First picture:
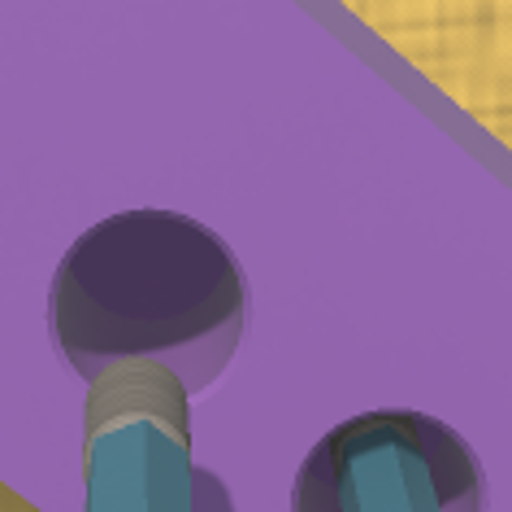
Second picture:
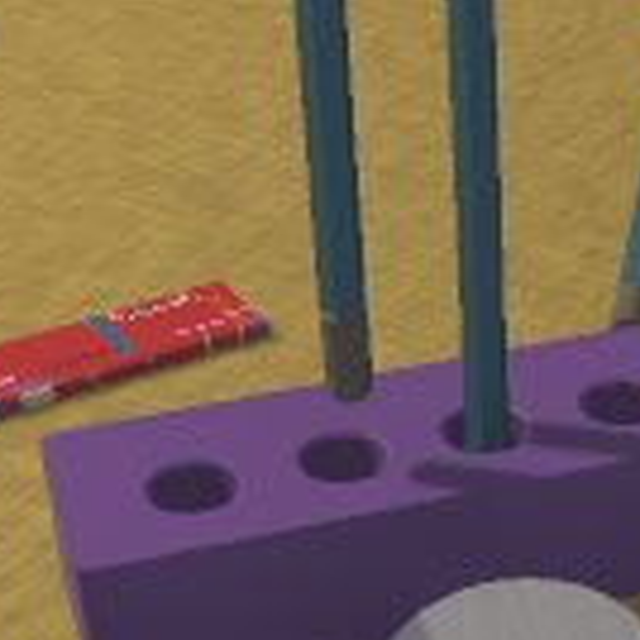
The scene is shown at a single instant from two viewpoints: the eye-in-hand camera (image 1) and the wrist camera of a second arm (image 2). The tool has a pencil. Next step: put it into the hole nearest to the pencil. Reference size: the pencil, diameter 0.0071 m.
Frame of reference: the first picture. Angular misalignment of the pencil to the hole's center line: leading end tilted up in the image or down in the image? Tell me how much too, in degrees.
0°
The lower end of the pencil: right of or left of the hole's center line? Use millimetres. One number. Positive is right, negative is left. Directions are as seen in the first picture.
-0.9
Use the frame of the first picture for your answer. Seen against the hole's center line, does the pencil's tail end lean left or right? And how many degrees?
0°
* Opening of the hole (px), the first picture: [149, 314]
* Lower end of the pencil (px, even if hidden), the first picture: [136, 404]
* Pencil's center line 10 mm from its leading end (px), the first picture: [136, 448]
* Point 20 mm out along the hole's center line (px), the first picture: [150, 394]
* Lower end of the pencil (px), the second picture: [349, 394]
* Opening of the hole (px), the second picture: [344, 456]
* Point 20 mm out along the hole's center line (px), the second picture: [334, 342]
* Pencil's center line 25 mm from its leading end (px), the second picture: [338, 244]
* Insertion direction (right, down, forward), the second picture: [-0.02, 0.85, 0.53]
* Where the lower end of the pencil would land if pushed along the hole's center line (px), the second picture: [355, 464]
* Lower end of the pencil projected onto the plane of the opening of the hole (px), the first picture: [136, 354]
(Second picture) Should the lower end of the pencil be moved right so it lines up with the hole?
No
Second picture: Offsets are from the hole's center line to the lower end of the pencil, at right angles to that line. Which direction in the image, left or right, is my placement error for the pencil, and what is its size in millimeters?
Right, 1.6 mm
